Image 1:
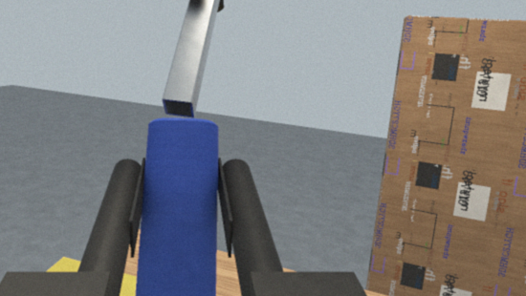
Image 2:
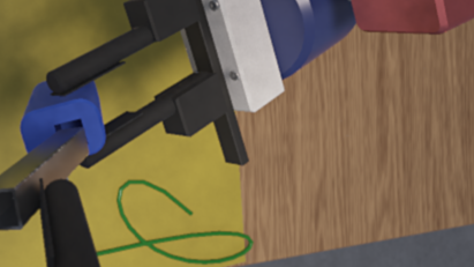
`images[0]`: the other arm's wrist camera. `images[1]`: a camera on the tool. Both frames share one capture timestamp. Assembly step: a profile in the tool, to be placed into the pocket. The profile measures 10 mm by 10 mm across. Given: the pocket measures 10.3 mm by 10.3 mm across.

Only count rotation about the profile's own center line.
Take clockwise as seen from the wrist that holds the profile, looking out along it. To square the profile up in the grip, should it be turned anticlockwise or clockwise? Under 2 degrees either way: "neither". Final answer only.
Clockwise
